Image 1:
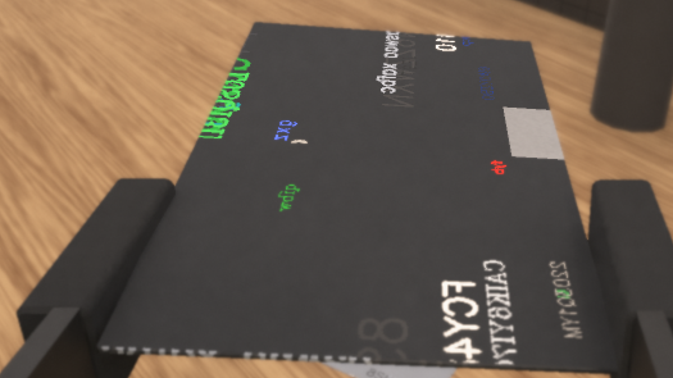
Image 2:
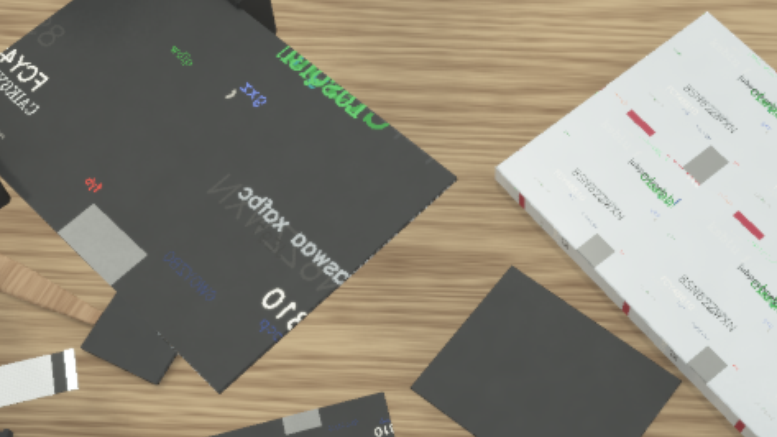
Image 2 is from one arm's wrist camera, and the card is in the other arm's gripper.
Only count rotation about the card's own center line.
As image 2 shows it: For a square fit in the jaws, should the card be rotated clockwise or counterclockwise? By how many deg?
6° clockwise
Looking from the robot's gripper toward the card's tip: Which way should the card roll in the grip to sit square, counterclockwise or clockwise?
counterclockwise
